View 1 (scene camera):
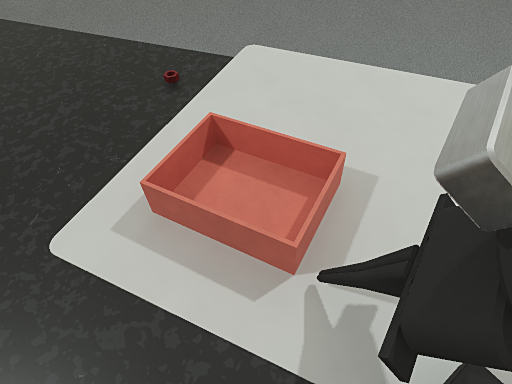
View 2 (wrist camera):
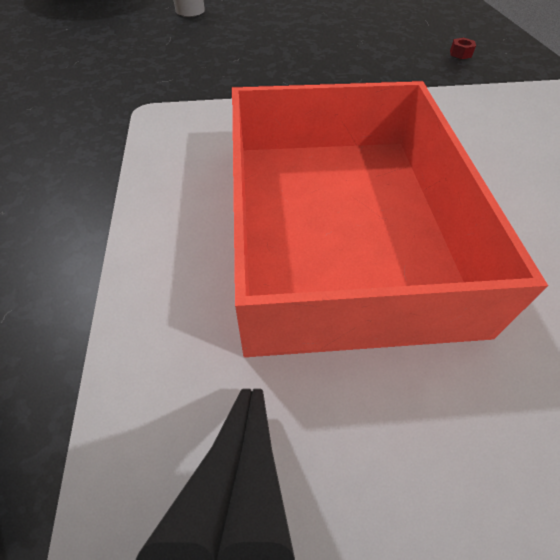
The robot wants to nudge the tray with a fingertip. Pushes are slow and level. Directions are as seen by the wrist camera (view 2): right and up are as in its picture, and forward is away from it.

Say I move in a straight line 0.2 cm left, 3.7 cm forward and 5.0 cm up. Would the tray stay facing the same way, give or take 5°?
No

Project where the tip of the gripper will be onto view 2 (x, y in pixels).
(252, 272)

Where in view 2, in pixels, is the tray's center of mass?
(345, 207)
